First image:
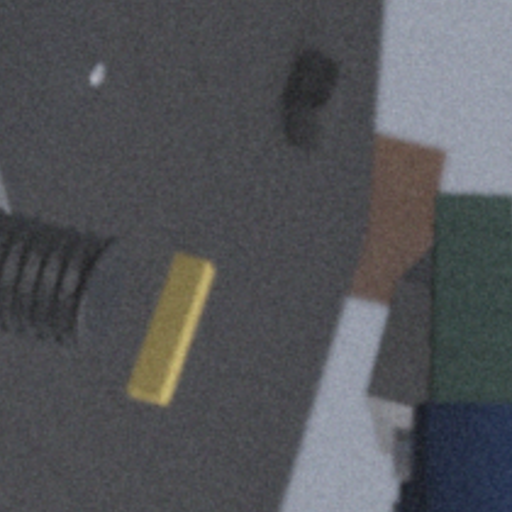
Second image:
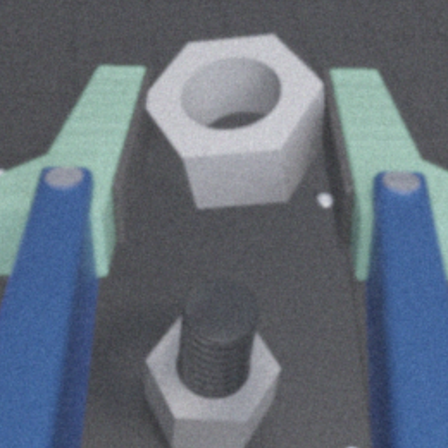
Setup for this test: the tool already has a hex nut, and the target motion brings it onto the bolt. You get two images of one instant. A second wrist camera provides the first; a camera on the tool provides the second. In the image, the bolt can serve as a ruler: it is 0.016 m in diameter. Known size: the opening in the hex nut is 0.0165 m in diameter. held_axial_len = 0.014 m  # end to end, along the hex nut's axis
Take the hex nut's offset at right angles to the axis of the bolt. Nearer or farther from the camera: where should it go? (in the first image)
nearer

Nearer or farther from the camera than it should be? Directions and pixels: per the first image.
farther

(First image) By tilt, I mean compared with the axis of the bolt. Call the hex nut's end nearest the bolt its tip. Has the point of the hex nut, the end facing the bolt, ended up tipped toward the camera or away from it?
Away from it

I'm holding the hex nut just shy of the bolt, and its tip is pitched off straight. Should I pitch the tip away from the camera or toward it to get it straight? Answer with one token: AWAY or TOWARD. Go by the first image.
TOWARD

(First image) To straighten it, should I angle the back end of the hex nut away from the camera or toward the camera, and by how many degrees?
Away from the camera, 15 degrees

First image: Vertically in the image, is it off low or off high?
High
